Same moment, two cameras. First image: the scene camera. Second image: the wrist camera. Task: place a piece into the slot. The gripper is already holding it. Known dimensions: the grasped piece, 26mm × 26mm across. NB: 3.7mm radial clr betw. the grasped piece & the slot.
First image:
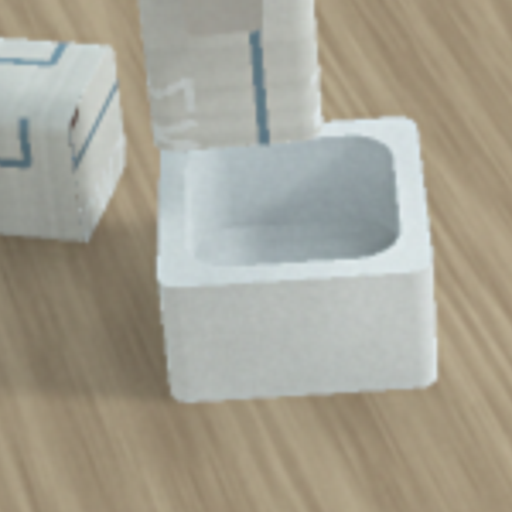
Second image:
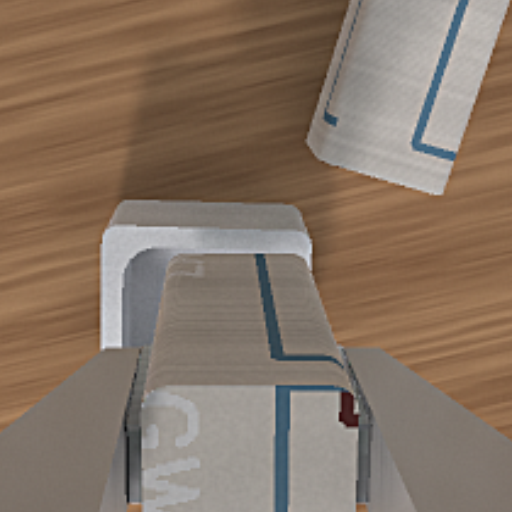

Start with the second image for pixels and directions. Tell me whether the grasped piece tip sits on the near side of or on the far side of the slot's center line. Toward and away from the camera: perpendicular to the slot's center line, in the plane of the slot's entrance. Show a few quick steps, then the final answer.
The second image: leading end at [237, 321], slot at [204, 328]
The first image: leading end at [235, 100], slot at [291, 199]
Let g be the gap along the axis, d the offset away from the second image's camera, and s the offset to the right in the second image
s ≈ 6.4 mm
In the second image it looks -1.5 mm out along the axis: 0.37 g + 0.93 d - 0.05 s = -1.5
In the first image it looks 16.0 mm out along the axis: 0.81 g + 0.01 d + 0.58 s = 16.0
Solving: g = 15.3 mm, d = -7.3 mm
Answer: near side
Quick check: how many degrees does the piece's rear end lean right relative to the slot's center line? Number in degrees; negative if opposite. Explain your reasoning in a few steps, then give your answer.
Leading end at [237, 321]
50 mm back along its center line: [248, 470]
If it were straight, that would be at [246, 470]
The difference has a component of 2.0 px right
At about 8.01 px/mm, that's 2.0 / 8.01 = 0.2 mm
Its rear end leans asin(0.2 / 50) = 0° that way
Answer: 0
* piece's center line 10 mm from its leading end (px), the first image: [230, 46]
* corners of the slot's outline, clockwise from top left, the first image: [186, 146], [391, 132], [403, 255], [185, 270]
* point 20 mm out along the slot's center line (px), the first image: [282, 93]
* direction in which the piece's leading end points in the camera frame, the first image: [0.09, 0.84, 0.53]
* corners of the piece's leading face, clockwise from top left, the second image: [166, 253], [309, 253], [307, 388], [167, 388]
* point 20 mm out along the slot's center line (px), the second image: [202, 370]
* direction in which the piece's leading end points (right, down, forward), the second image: [0.00, -0.17, 0.99]
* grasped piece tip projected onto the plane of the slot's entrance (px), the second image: [235, 293]
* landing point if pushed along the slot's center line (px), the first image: [242, 179]
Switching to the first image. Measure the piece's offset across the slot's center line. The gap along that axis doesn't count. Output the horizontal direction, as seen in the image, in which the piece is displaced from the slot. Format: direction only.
left
